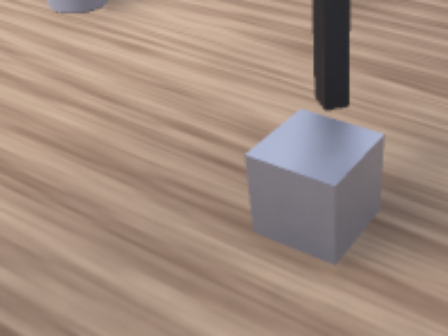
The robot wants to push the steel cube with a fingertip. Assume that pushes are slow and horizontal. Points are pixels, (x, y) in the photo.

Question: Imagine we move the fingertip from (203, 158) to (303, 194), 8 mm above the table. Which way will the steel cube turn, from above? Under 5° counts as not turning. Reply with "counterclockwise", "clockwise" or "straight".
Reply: straight
